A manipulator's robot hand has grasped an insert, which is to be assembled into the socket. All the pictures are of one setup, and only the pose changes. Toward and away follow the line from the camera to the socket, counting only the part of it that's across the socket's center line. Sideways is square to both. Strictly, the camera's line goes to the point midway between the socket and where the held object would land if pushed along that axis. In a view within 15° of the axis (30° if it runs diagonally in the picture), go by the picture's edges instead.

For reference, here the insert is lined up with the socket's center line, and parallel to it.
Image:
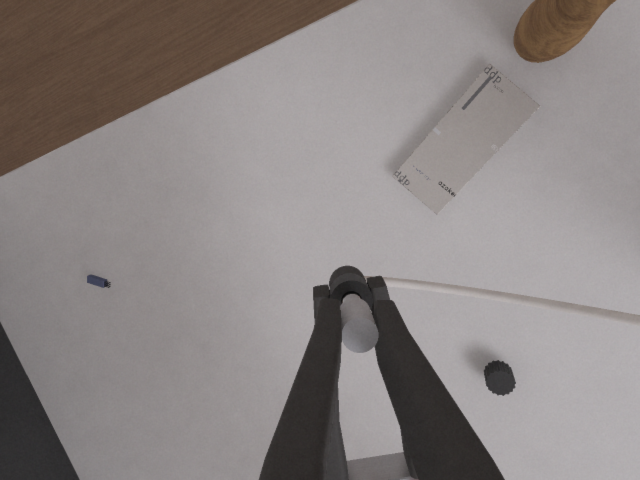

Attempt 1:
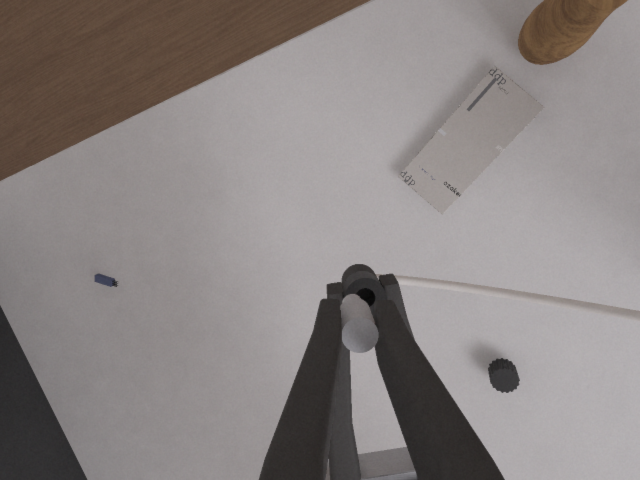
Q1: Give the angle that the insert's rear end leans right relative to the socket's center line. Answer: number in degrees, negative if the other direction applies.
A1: 0

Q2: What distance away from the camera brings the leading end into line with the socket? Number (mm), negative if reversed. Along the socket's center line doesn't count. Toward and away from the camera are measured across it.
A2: 2.0

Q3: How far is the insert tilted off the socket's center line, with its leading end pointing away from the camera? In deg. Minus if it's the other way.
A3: 0

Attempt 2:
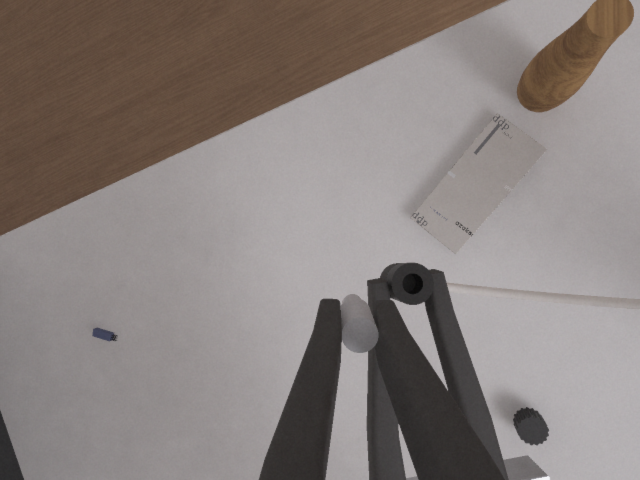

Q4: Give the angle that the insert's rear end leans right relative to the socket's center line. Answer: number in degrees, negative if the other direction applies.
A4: -2

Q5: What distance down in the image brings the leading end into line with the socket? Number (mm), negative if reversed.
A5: -7.6

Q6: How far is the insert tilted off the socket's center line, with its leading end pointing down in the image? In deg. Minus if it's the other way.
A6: -11

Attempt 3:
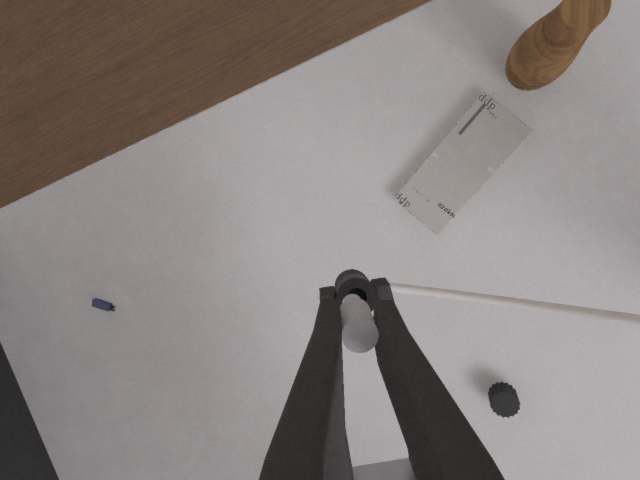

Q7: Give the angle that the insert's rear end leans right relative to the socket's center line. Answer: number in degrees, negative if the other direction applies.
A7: 0

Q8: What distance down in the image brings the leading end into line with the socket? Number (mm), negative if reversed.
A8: -0.2

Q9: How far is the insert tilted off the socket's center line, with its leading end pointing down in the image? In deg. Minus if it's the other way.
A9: -5

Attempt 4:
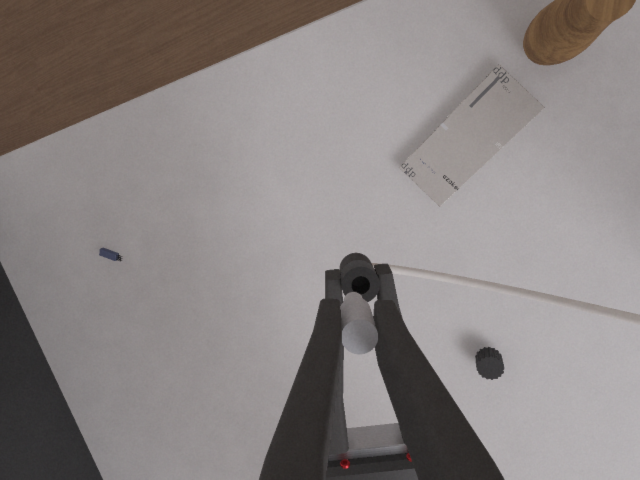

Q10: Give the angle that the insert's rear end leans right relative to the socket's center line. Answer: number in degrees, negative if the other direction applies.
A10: -1

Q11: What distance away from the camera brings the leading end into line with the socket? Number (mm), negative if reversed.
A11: 1.4

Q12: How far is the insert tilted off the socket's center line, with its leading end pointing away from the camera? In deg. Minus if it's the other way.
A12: 0

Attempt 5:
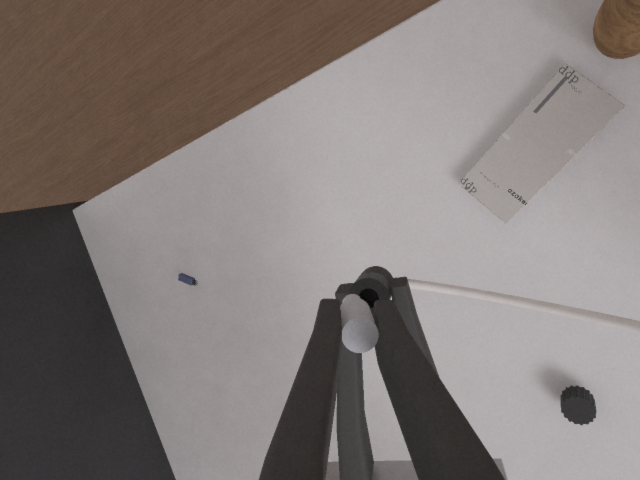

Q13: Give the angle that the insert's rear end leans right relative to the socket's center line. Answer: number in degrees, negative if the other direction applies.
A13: 12

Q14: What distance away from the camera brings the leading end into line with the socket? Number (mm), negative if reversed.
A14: -2.6

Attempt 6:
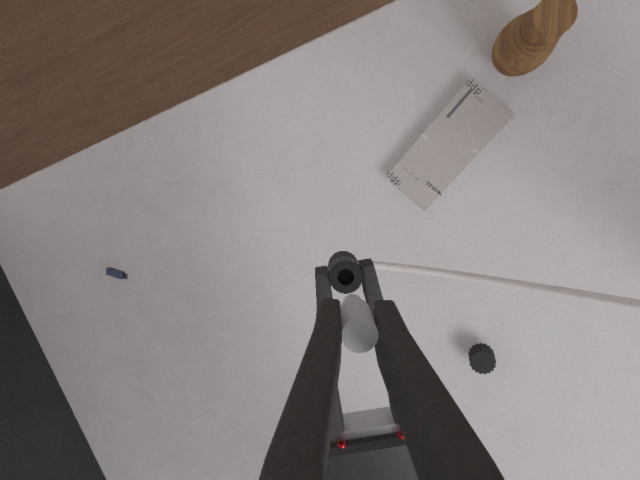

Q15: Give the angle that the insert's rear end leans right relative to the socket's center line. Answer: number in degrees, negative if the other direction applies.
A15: 0

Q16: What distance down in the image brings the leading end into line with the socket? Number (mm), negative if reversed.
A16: 0.2

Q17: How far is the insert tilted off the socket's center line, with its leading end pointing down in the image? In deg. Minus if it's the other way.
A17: 0

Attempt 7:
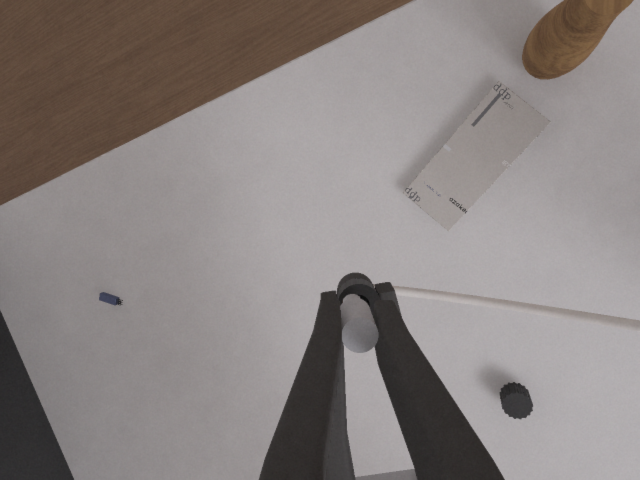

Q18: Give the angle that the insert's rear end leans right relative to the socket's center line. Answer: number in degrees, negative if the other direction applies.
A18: 2

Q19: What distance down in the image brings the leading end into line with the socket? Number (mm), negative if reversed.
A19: 0.8

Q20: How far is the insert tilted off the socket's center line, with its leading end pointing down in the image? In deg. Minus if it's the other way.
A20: -4
